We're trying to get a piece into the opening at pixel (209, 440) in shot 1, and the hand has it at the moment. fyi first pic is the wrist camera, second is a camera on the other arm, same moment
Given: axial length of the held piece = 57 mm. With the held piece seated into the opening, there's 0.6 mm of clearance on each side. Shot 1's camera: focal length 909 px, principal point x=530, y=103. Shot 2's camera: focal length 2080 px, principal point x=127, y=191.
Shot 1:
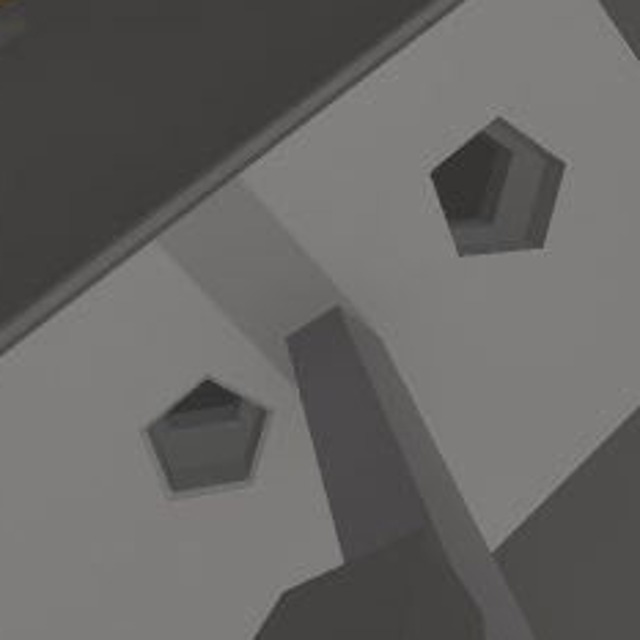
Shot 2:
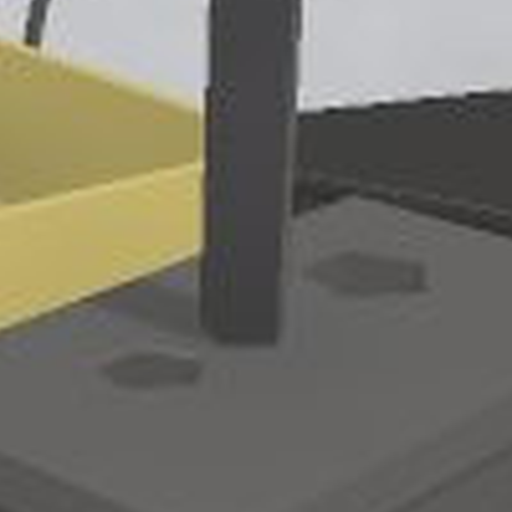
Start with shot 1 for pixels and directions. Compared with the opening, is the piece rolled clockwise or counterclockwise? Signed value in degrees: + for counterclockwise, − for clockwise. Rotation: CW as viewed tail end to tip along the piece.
-7

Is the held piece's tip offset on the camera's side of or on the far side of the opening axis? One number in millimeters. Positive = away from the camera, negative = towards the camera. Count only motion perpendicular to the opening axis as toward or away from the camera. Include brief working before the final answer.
Shot 1: tip at x=332, y=352, opening at x=209, y=440
Shot 2: tip at x=244, y=327, opening at x=150, y=366
Let g be the gap along the axis, d the offset away from shot 1's camera, and s the offset to the right in shot 1
s ≈ 11.4 mm
In shot 1 it looks -4.8 mm out along the axis: 0.36 g + 0.92 d - 0.17 s = -4.8
In shot 2 it looks 3.8 mm out along the axis: 0.92 g - 0.35 d + 0.18 s = 3.8
Solving: g = 0.6 mm, d = -3.4 mm
Answer: -3.4

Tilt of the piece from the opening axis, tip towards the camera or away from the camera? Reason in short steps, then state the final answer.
If it were straight, the piece would be seen about 19° from end-on
It's seen about 26° from end-on
Its tail end leans 26 - 19 = 7° away from the camera, so its tip points towards the camera
Answer: towards

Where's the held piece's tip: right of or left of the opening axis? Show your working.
Tip at x=332, y=352, opening at x=209, y=440
Gap along the axis ≈ 0.6 mm
Pushed straight in, it lands at x=330, y=350
Its miss has a component of 144.1 px right
Scale that way ≈ 12.59 px/mm
Offset = 144.1 / 12.59 = 11.4 mm
Answer: right

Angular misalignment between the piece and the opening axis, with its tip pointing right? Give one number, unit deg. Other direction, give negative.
3

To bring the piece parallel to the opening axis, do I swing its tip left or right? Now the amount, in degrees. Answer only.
3° left
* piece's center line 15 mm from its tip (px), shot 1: x=364, y=439
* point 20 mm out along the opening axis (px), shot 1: x=223, y=559
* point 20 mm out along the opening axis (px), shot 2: x=152, y=152
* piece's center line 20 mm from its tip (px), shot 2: x=252, y=130
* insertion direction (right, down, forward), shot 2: [-0.01, 0.95, 0.32]
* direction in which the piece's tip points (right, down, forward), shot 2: [-0.01, 0.90, 0.44]
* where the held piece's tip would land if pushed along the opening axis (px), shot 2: x=244, y=333
